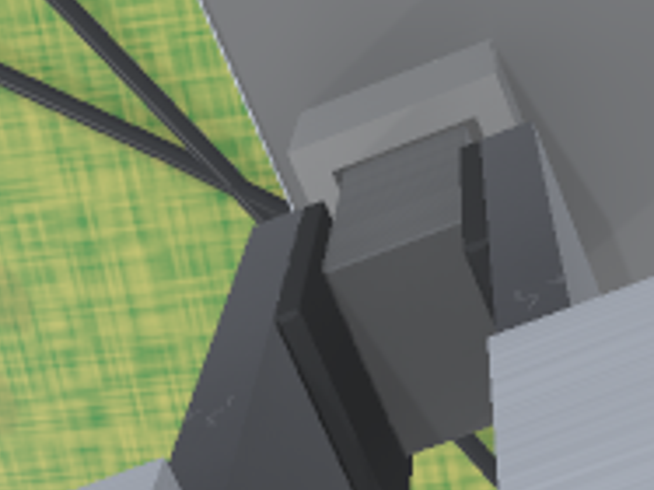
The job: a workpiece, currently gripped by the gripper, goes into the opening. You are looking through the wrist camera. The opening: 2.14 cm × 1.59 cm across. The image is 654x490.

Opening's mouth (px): [441, 236]
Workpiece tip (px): [438, 229]
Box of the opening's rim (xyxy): [331, 116, 549, 351]
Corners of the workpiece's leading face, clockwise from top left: [344, 171], [465, 124], [530, 286], [412, 330]
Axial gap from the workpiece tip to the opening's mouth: 0.2 mm
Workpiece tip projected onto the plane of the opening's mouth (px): [438, 228]
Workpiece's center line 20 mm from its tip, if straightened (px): [438, 298]
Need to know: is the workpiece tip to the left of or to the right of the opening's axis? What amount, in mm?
Left, 0.3 mm
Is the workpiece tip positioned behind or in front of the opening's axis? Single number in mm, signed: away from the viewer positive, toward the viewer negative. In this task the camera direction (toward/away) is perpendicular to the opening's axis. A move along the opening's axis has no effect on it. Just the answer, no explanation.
-0.8
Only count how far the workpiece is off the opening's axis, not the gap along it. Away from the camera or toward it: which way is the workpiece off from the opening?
toward
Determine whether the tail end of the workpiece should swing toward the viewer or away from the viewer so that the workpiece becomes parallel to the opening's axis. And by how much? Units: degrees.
0°
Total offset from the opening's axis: 0.9 mm
